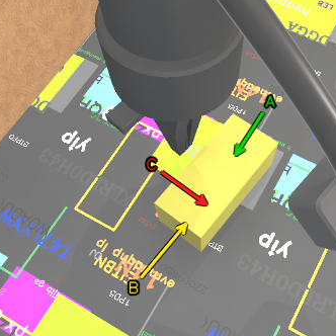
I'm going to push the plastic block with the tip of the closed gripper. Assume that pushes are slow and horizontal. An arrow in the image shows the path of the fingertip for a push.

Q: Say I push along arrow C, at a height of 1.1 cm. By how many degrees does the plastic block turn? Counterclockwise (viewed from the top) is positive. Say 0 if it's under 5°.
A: 26
